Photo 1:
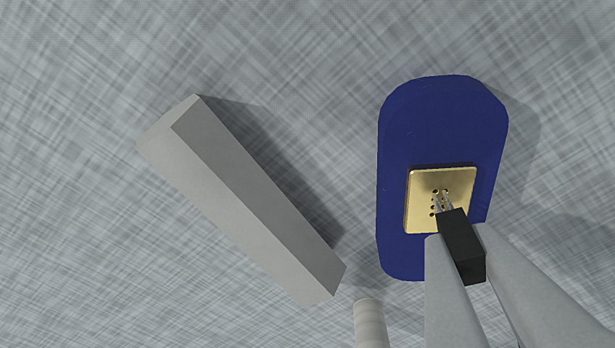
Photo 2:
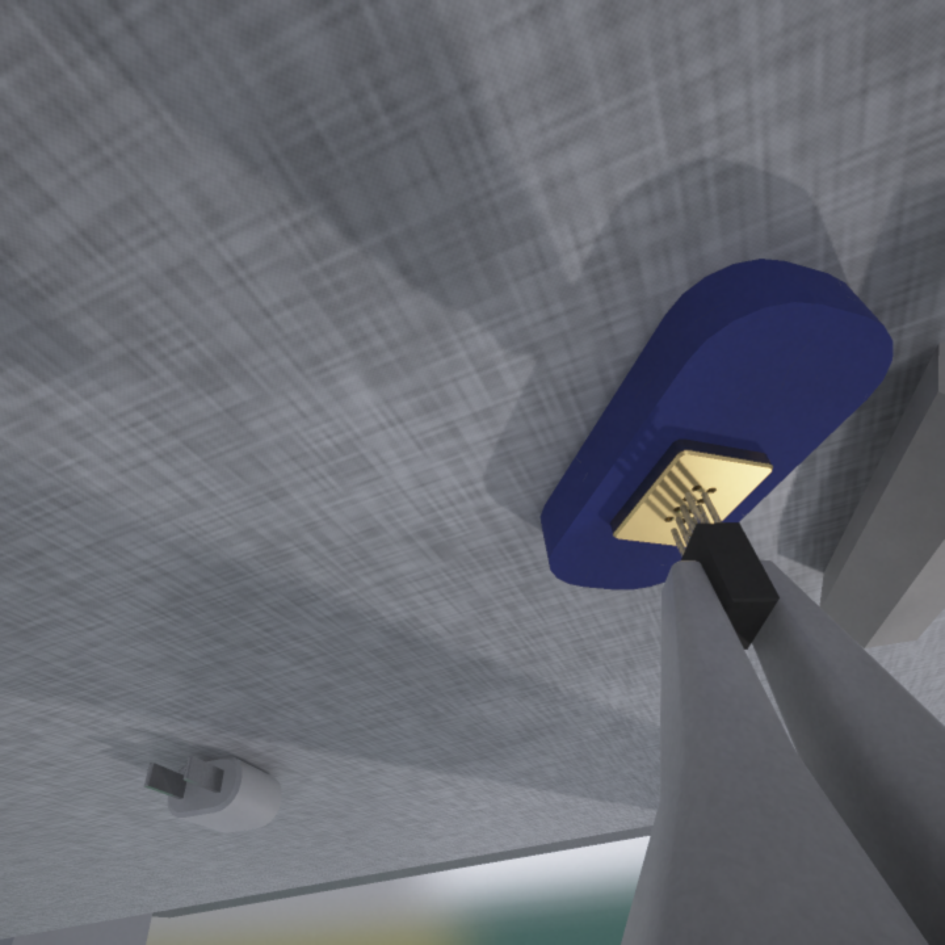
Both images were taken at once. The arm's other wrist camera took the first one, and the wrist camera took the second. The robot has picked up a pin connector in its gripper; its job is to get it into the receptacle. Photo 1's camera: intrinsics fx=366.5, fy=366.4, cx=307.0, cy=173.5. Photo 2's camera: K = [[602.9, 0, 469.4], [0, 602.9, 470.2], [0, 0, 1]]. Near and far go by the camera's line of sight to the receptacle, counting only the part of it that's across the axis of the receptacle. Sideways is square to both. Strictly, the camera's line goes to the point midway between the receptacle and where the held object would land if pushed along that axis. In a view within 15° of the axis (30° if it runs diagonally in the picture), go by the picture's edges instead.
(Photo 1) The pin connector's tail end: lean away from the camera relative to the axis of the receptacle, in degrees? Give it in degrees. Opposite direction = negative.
8
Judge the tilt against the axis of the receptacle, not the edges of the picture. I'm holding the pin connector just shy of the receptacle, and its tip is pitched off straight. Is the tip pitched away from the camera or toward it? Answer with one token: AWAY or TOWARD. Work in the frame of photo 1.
TOWARD
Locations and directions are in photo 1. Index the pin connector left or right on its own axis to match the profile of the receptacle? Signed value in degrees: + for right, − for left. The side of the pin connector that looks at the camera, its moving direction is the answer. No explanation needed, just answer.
14
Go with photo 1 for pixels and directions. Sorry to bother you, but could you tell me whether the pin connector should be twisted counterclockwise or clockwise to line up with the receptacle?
Clockwise
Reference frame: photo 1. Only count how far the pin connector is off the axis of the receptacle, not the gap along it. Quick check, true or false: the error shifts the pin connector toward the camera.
True
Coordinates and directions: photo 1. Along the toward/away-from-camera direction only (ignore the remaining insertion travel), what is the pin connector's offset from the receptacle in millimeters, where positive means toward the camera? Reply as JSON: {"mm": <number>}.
{"mm": 1}
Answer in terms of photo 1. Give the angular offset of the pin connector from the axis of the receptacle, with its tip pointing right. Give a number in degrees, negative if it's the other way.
-1
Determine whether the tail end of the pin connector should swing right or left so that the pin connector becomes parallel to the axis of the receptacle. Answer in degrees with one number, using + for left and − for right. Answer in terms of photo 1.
1
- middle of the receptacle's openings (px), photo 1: [438, 203]
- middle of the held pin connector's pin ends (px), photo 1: [440, 202]
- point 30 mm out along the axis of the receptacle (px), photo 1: [481, 304]
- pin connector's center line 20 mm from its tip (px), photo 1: [470, 270]
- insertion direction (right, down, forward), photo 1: [0.02, -0.57, 0.82]
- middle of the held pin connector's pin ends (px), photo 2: [688, 512]
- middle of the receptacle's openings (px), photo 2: [689, 505]
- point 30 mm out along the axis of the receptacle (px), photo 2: [771, 703]
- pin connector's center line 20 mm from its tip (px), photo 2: [739, 624]
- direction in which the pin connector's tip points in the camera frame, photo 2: [-0.05, -0.66, 0.75]
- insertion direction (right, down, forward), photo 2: [-0.08, -0.75, 0.66]
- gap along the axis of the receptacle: 1 mm
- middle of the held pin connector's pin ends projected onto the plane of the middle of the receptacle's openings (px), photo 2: [687, 508]
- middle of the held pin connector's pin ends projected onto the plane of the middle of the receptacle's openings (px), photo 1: [439, 200]
